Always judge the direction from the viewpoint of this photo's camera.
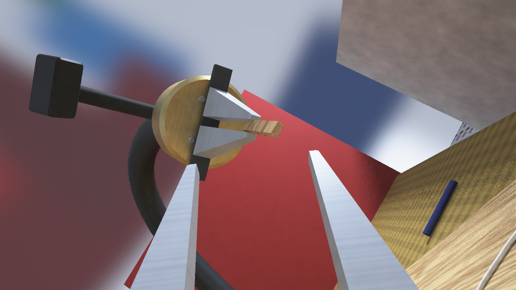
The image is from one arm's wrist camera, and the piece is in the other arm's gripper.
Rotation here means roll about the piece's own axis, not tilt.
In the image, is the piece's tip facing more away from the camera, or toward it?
Toward

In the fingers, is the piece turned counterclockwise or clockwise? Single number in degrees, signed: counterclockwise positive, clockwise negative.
-20

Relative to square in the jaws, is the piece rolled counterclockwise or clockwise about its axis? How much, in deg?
Clockwise, 20°
